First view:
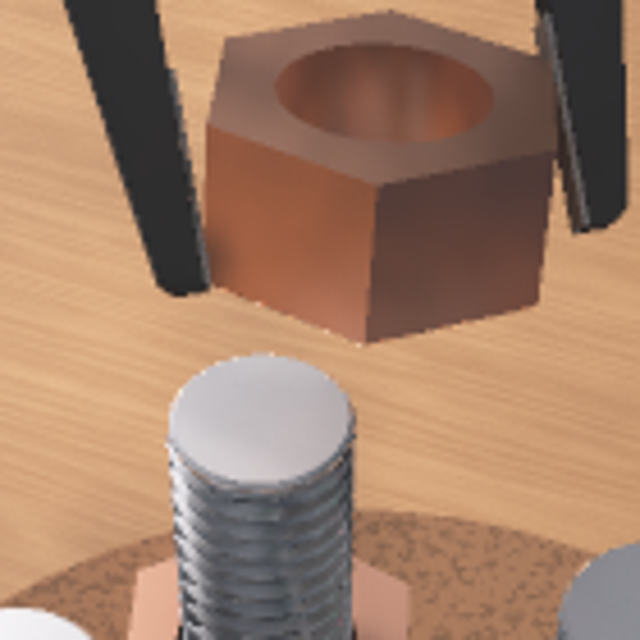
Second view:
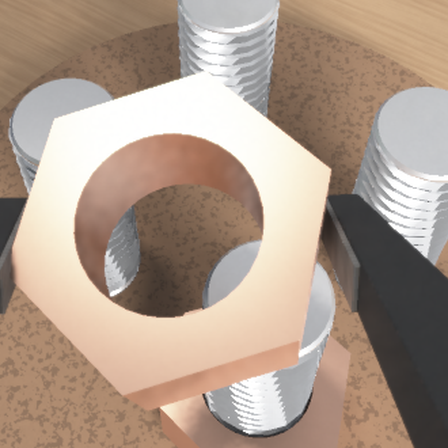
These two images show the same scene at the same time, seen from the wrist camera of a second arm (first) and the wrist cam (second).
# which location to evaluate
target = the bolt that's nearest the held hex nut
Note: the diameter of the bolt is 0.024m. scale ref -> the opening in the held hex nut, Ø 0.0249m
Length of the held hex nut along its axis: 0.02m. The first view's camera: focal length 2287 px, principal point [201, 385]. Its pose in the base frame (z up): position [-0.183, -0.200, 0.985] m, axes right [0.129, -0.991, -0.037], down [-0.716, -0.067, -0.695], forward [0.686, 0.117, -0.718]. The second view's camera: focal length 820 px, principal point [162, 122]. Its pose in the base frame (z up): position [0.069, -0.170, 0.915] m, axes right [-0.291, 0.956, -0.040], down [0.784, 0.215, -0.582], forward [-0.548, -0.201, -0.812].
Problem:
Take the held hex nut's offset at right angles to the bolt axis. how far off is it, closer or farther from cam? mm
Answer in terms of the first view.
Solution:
farther, 6.6 mm

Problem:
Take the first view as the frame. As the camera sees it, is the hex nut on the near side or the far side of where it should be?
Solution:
the far side

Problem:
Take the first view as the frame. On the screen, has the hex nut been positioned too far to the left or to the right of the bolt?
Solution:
It has been positioned too far to the right.

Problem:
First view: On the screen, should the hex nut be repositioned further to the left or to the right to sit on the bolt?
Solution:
It should be repositioned further to the left.

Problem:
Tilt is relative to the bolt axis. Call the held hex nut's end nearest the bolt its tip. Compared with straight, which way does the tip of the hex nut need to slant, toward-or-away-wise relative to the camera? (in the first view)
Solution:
Away from the camera

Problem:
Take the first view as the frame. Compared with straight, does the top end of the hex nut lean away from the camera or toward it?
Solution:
away

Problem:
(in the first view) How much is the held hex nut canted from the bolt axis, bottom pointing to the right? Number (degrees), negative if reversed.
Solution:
-3

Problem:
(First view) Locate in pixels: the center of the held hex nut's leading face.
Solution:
[372, 246]

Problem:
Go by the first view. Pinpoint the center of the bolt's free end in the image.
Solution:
[260, 417]

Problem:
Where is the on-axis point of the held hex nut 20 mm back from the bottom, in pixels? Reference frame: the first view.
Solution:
[384, 94]

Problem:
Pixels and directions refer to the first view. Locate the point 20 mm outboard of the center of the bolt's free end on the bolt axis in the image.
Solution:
[257, 300]

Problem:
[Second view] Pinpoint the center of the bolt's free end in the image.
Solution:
[269, 296]

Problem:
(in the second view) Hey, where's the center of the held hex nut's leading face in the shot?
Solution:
[185, 261]

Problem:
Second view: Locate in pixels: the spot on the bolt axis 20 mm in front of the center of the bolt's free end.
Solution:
[278, 243]

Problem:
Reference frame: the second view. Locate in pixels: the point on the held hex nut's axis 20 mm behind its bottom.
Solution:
[167, 221]

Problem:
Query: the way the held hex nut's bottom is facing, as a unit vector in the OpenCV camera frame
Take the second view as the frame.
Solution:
[0.14, 0.41, 0.90]

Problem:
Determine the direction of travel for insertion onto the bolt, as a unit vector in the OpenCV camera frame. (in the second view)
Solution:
[0.04, 0.58, 0.81]

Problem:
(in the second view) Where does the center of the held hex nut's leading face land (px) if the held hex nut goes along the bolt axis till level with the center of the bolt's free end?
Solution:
[187, 318]

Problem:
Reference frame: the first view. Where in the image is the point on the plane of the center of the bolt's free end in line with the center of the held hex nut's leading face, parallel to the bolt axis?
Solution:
[369, 378]

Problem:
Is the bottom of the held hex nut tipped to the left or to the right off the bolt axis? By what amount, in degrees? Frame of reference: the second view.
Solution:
Right, 4°

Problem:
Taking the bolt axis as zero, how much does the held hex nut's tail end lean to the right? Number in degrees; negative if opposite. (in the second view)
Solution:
-4

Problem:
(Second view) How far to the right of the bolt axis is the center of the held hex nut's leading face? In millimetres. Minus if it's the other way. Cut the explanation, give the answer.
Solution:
-14.1

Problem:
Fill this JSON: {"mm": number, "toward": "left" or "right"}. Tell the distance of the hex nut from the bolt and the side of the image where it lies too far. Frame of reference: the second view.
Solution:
{"mm": 14.1, "toward": "left"}
